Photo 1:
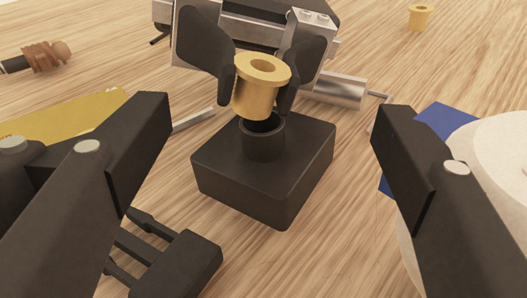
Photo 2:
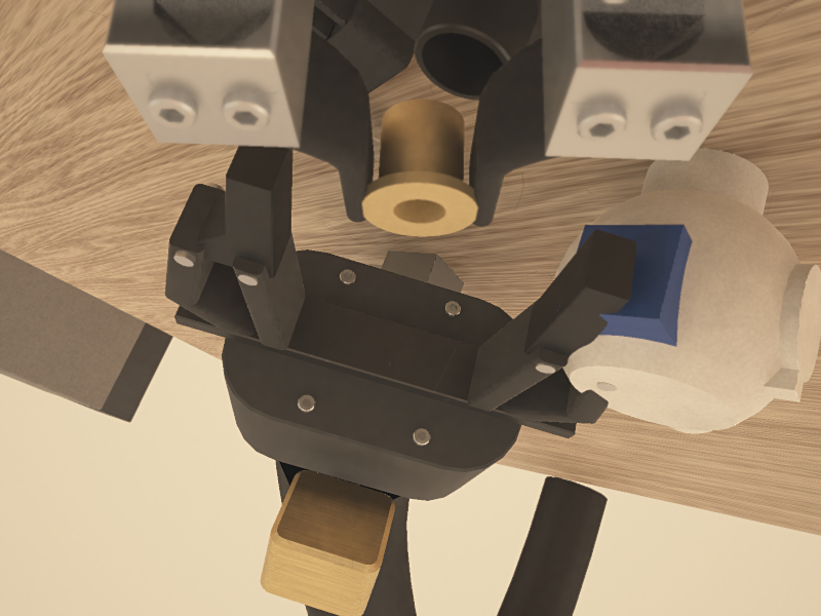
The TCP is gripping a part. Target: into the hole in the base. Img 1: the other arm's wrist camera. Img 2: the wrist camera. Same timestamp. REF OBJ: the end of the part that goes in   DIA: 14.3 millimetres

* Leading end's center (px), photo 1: [251, 108]
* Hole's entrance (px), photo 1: [261, 121]
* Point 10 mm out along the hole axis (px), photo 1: [260, 99]
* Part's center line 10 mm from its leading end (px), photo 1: [258, 83]
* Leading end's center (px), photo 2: [422, 124]
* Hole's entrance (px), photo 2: [462, 66]
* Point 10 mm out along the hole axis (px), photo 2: [443, 113]
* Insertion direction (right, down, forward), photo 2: [0.35, -0.89, 0.30]
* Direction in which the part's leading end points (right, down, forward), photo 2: [0.04, -0.95, 0.32]
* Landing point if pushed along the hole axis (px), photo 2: [441, 79]
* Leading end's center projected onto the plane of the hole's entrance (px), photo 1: [253, 130]

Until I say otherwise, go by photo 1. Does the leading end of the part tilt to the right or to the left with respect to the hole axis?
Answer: Left

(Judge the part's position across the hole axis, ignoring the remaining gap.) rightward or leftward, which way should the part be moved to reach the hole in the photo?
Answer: rightward

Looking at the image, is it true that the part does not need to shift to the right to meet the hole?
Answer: No

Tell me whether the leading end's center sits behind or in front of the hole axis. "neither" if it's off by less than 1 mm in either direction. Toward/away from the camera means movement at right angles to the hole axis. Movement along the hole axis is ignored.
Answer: In front

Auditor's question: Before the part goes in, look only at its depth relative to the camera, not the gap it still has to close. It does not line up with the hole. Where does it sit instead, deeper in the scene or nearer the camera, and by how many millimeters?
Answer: Nearer the camera, 5 mm
